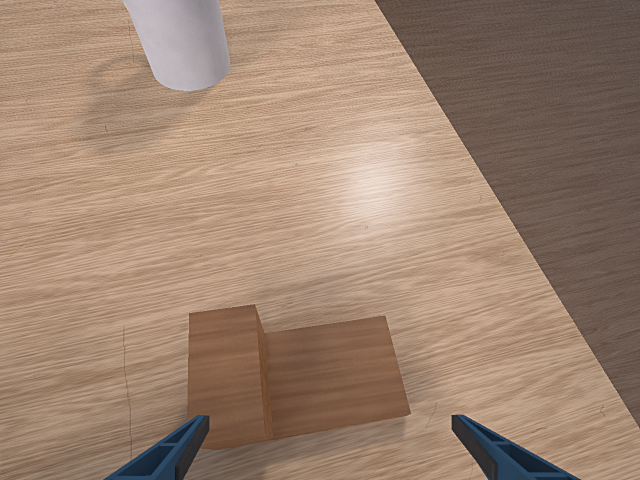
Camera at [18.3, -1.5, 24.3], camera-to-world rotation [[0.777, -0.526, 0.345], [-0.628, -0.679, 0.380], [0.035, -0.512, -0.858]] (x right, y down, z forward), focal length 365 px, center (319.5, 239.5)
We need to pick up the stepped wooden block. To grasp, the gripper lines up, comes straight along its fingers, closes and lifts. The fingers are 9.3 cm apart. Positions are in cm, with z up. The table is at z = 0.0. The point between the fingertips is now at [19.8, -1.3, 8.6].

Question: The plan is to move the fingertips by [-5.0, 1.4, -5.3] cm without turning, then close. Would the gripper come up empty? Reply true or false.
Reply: true
